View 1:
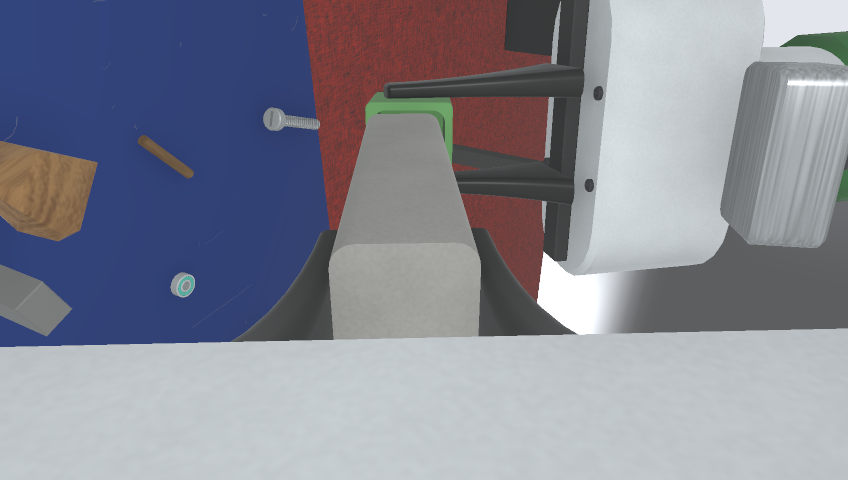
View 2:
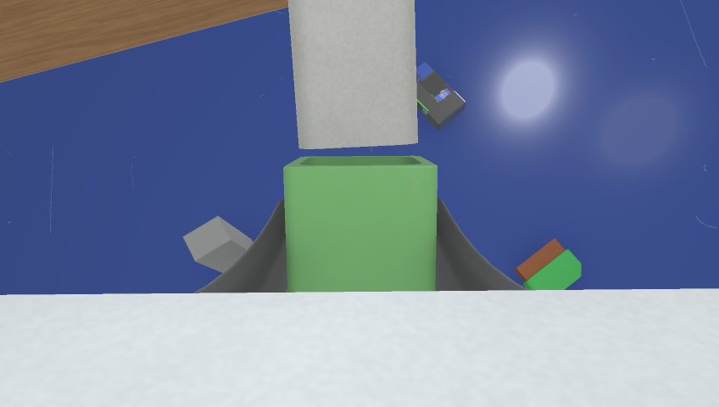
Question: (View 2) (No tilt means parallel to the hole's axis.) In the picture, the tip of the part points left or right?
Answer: right
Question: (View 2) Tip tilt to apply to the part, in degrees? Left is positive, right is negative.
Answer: +2°
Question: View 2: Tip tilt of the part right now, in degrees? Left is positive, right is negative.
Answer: -2°
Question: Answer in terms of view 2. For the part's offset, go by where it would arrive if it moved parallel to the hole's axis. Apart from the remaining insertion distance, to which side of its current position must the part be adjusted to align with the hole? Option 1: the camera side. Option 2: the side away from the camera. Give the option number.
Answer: 1
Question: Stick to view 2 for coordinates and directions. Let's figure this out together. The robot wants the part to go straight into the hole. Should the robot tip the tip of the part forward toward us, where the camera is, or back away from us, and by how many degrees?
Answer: Forward toward us, 2 degrees.
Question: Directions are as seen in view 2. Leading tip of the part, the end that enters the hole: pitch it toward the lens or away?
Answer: Toward the lens
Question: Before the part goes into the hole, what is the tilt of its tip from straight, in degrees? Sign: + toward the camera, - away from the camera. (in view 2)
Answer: -2°
